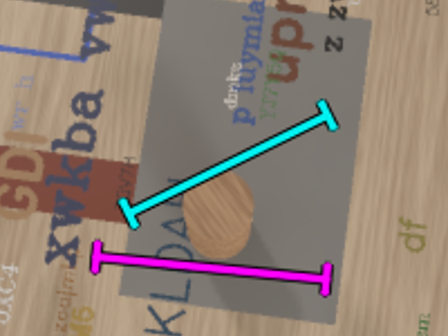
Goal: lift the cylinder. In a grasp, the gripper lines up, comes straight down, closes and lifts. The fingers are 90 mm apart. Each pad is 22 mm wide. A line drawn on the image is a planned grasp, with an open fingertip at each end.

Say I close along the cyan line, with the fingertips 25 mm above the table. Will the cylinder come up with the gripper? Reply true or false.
false
